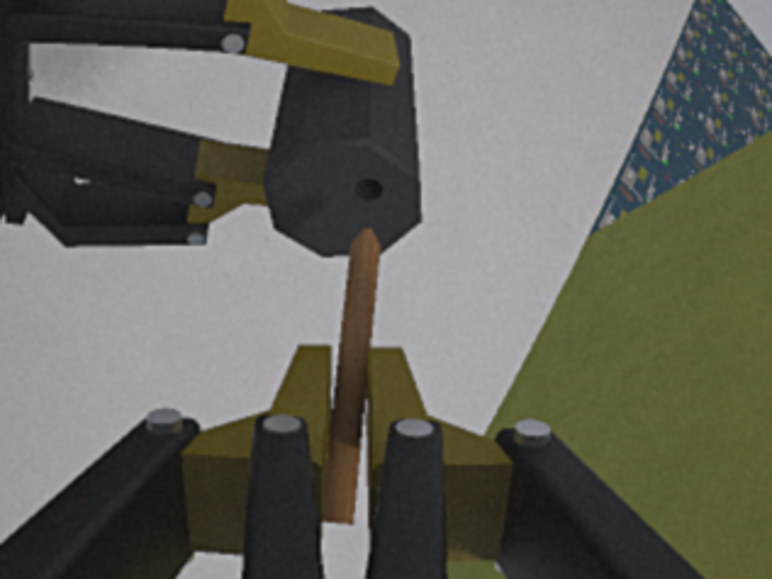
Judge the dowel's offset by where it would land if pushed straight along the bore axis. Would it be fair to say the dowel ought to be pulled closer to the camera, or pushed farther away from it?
pushed

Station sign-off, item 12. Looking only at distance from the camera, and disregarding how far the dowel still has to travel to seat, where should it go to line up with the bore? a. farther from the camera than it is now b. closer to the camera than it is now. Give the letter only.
a

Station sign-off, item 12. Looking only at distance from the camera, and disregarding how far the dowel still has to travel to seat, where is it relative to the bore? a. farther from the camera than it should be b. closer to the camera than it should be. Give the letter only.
b

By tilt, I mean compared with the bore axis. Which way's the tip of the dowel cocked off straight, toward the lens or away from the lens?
Toward

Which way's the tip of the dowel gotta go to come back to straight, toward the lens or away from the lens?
Away

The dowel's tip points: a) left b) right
b

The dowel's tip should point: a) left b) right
a
